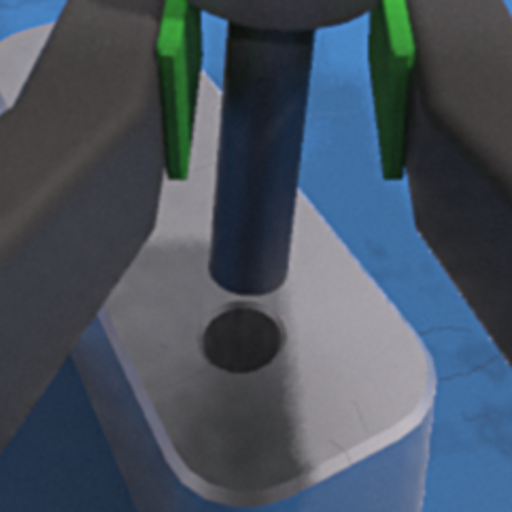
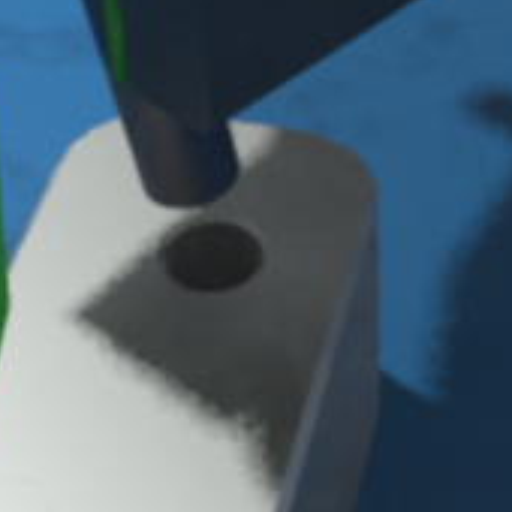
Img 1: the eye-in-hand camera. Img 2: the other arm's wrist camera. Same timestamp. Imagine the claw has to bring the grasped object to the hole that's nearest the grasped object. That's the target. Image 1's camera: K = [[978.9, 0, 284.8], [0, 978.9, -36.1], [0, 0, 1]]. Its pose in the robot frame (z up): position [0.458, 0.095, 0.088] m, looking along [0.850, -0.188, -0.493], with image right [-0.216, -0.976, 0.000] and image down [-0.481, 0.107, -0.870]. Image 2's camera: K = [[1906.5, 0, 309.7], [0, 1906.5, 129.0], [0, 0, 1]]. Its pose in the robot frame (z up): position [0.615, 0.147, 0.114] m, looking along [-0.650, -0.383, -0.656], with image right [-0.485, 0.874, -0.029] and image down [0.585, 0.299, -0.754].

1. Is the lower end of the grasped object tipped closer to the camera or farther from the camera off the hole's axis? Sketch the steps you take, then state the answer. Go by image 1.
Lower end at (248, 268)
20 mm back along its center line: (265, 90)
If it were straight, that would be at (244, 104)
The difference has a component of 14.9 px farther from the camera
At about 6.9 px/mm, that's 14.9 / 6.9 = 2.2 mm
Its upper end leans asin(2.2 / 20) = 6° that way, so its lower end points closer to the camera
=> Closer
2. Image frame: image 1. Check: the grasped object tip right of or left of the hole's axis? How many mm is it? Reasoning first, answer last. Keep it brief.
Lower end at (248, 268), hole at (241, 335)
Gap along the axis ≈ 8.6 mm
Pushed straight in, it lands at (249, 329)
Its miss has a component of 8.3 px right
Scale that way ≈ 9.87 px/mm
Offset = 8.3 / 9.87 = 0.8 mm
=> Right, 0.8 mm
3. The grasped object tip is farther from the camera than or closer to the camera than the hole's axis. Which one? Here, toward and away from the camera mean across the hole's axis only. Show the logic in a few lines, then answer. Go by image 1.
Image 1: lower end at (248, 268), hole at (241, 335)
Image 2: lower end at (190, 173), hole at (212, 252)
Let g be the gap along the axis, d the offset away from image 1's camera, and s the offset to the right in image 1
s ≈ 0.8 mm
In image 1 it looks 6.1 mm out along the axis: 0.64 g + 0.77 d = 6.1
In image 2 it looks 6.2 mm out along the axis: 0.71 g - 0.5 d + 0.49 s = 6.2
Solving: g = 8.7 mm, d = 0.7 mm
=> Farther
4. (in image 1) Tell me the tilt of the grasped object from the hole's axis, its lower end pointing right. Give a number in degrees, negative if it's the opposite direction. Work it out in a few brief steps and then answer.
Lower end at (248, 268)
20 mm back along its center line: (265, 90)
If it were straight, that would be at (244, 104)
The difference has a component of 22.1 px right
At about 11.3 px/mm, that's 22.1 / 11.3 = 2.0 mm
Its upper end leans asin(2.0 / 20) = 6° that way, so its lower end points left
=> -6
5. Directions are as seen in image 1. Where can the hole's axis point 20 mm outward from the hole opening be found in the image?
(236, 185)
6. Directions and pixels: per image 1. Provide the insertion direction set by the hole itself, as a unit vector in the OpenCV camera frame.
[0.00, 0.87, 0.49]
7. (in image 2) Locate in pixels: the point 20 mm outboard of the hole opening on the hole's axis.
(195, 57)
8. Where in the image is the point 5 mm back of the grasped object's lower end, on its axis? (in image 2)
(176, 126)
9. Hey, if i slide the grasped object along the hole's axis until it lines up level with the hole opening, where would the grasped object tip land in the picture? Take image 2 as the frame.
(198, 253)
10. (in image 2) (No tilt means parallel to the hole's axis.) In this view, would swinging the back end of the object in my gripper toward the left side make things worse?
Yes
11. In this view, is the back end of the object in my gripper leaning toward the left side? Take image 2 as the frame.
Yes
